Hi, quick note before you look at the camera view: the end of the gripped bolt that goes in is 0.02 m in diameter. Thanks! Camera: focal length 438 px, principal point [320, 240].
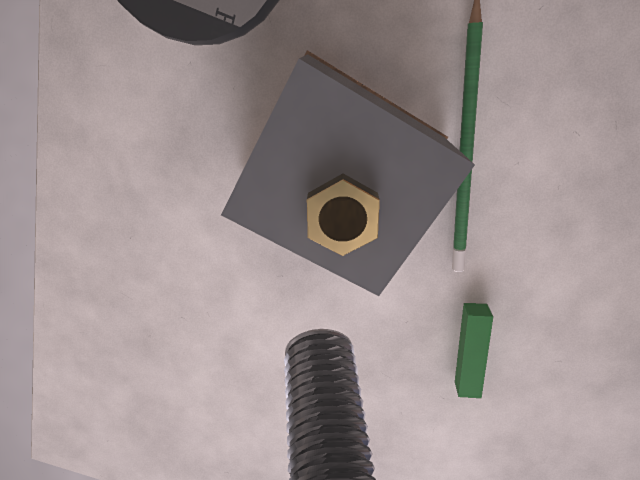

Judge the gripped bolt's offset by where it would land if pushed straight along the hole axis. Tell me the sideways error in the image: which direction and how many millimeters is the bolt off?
Left, 7.5 mm

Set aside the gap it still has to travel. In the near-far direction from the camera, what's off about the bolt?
It's too far from the camera.

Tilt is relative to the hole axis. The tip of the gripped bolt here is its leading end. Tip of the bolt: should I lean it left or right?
Right.

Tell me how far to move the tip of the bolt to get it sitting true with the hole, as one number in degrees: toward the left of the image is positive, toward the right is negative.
-7°

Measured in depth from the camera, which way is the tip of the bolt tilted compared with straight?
Toward the camera

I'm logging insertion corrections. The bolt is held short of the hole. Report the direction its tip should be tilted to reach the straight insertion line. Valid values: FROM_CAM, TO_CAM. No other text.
FROM_CAM
